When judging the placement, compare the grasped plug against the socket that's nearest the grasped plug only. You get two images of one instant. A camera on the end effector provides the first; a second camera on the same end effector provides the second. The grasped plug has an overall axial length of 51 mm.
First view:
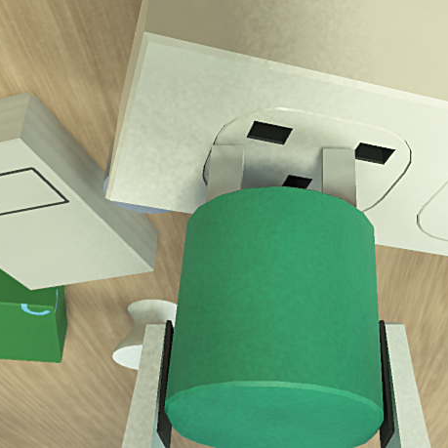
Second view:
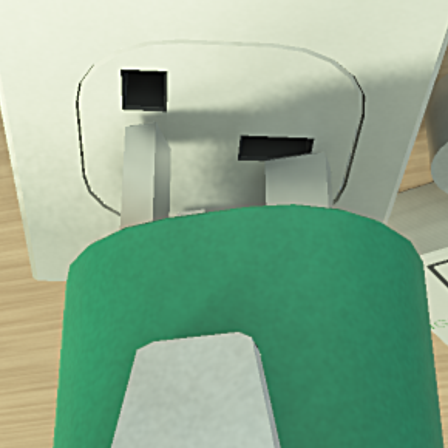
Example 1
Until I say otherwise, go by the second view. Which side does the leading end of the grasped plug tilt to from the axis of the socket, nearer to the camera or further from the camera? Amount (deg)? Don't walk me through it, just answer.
2.2° nearer
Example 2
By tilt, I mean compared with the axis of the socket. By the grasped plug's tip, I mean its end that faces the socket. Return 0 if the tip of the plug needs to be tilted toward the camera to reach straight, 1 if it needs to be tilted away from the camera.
1
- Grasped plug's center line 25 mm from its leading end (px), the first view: x=278, y=285
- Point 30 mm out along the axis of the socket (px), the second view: x=215, y=358
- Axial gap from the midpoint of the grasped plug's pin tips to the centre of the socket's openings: 0.7 mm
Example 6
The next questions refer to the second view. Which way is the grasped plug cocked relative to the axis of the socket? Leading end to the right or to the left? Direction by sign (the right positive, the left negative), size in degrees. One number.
-0.7
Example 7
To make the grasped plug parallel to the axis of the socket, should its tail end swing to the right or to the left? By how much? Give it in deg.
0.7° left
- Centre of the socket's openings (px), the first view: x=305, y=169
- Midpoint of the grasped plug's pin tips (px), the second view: x=242, y=169
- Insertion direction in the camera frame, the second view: [0.00, -0.84, 0.55]
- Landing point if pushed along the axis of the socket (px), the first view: x=282, y=175
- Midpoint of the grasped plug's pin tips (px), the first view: x=282, y=178
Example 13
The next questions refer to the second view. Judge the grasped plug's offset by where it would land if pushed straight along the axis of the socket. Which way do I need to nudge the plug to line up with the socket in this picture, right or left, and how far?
Left, 3.2 mm
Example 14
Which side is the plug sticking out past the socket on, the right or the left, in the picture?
right
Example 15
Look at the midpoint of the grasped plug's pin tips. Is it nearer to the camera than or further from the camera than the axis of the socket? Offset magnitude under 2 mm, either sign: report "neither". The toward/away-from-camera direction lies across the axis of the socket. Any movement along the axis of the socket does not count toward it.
Further
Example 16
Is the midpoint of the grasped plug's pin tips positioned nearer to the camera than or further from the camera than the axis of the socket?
Further
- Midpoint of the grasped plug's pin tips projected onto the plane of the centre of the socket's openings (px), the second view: x=242, y=165
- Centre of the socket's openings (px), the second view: x=218, y=147
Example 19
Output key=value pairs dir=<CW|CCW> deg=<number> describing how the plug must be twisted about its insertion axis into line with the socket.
dir=CW deg=18.0
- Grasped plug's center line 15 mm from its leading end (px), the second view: x=244, y=269
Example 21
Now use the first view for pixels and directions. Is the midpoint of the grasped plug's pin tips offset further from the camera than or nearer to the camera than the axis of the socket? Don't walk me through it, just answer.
Further
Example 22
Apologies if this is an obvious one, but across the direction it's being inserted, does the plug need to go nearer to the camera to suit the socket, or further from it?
nearer
